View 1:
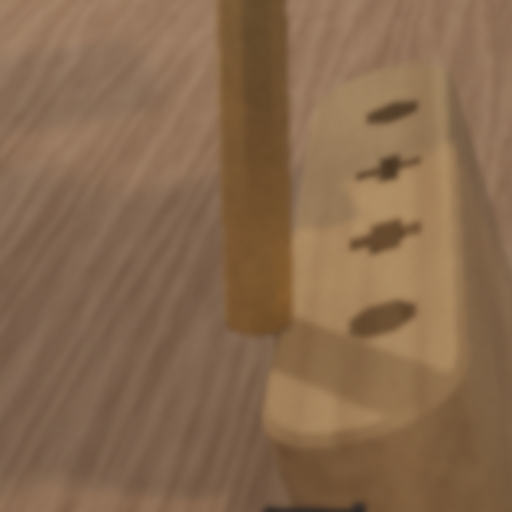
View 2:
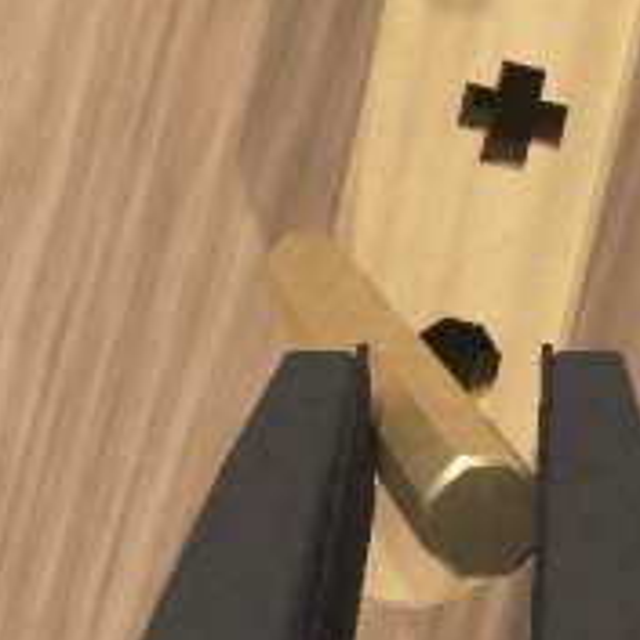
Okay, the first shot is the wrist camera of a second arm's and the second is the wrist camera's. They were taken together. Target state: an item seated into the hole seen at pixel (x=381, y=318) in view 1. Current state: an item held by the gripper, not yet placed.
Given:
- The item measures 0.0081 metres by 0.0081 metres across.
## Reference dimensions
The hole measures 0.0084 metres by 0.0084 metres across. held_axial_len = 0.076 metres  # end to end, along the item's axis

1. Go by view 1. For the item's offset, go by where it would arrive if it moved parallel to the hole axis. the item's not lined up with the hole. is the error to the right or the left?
to the left
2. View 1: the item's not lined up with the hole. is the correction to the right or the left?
to the right
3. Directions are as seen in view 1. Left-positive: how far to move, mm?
-14 mm
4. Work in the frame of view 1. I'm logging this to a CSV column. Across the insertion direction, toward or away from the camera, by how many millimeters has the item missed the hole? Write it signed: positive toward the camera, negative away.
-8
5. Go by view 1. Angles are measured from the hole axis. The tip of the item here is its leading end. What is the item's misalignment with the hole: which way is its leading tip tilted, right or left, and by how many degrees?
Left, 15.4 degrees
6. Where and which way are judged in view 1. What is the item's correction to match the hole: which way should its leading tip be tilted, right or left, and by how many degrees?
Right, 15.4 degrees
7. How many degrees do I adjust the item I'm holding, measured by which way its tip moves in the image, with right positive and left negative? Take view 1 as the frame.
15.4°
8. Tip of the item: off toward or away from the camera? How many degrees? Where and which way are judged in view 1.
Away, 3.3°
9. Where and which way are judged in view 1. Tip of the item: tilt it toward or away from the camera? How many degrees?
Toward, 3.3°
